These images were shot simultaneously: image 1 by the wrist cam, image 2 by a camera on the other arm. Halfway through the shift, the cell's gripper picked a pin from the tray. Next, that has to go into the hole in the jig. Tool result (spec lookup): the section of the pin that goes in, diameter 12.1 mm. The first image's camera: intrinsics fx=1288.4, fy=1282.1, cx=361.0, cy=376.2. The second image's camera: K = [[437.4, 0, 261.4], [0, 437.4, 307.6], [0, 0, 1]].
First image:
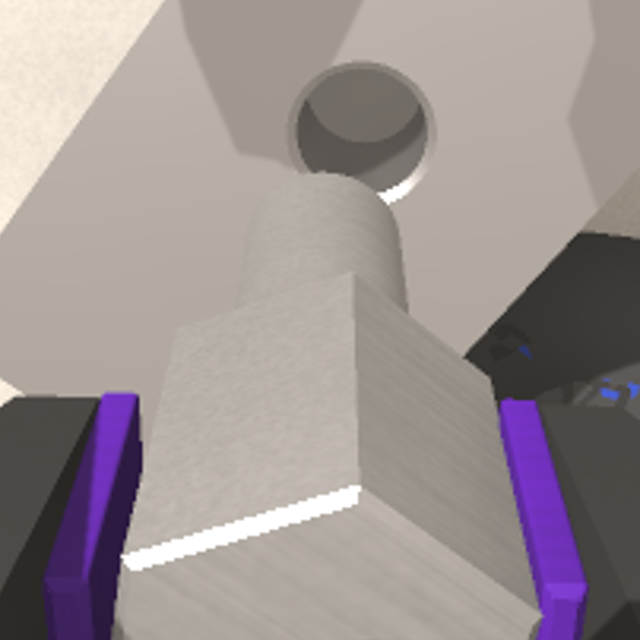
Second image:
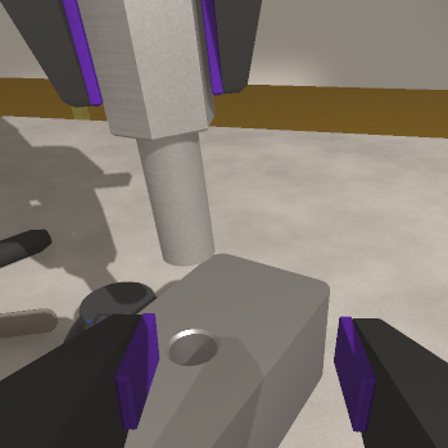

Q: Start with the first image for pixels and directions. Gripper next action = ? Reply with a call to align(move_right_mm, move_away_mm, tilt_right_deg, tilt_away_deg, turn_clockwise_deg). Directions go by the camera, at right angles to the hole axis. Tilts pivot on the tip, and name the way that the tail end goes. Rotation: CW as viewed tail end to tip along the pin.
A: align(2.5, -0.4, -2, -1, 0)
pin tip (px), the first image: [323, 245]
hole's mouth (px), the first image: [361, 136]
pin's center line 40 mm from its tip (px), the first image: [317, 547]
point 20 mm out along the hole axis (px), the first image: [357, 205]
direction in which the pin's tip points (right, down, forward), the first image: [-0.02, -0.48, 0.88]
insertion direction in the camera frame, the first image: [0.02, -0.46, 0.89]
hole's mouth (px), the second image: [192, 346]
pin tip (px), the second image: [188, 252]
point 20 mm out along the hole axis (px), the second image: [183, 285]
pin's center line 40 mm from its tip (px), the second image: [152, 53]
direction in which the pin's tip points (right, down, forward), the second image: [0.06, 0.80, 0.60]
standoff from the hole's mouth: 28.8 mm
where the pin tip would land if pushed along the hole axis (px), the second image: [202, 345]
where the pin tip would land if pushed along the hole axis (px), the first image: [336, 138]

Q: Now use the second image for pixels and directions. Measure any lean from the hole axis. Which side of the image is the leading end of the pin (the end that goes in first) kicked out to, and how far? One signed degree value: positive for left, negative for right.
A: -2°

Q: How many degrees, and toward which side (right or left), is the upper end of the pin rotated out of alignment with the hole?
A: 2° to the left
